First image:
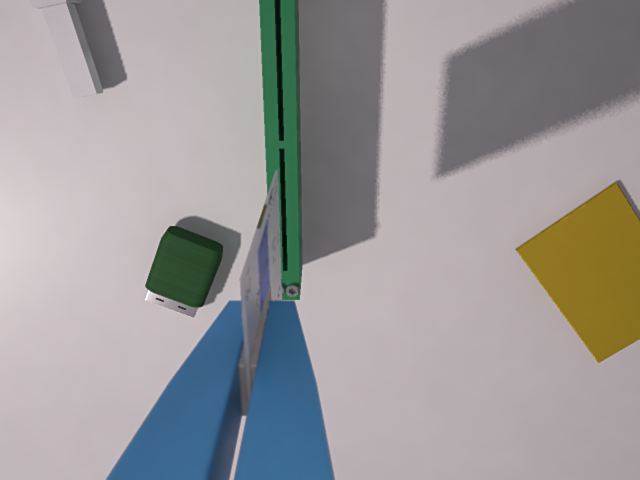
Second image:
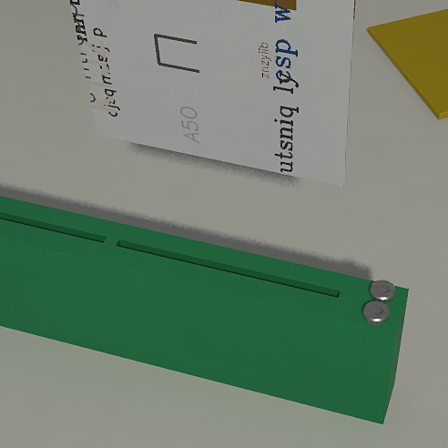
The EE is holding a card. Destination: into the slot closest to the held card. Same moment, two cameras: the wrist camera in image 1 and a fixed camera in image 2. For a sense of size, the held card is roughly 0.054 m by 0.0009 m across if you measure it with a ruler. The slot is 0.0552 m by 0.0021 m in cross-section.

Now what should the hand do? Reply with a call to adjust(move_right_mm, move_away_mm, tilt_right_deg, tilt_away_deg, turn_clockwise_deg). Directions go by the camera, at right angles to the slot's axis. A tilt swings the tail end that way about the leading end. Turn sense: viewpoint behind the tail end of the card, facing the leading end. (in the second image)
adjust(-0.2, -0.5, 0, 0, 0)

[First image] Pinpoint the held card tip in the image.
(279, 241)

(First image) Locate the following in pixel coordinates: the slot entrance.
(283, 212)

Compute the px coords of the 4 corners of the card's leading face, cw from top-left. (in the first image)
(275, 174), (278, 174), (282, 302), (279, 302)

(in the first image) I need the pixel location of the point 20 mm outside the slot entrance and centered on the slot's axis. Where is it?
(280, 229)

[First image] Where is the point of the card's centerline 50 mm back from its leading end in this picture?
(265, 308)

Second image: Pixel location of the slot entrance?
(225, 267)

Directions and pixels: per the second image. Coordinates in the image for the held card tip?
(217, 159)

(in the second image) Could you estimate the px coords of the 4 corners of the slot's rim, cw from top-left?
(120, 239), (339, 290), (337, 297), (116, 245)

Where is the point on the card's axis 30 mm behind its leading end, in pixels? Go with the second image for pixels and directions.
(207, 34)

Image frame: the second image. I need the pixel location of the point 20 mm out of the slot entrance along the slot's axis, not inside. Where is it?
(220, 206)

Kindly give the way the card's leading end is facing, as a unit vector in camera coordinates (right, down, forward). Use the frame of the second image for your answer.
[-0.01, 0.66, 0.75]

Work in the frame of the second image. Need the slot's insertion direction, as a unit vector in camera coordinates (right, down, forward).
[-0.01, 0.66, 0.75]

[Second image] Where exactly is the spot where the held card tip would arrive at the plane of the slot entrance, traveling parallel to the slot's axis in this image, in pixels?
(226, 266)

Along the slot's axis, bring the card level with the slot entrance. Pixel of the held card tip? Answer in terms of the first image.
(284, 212)
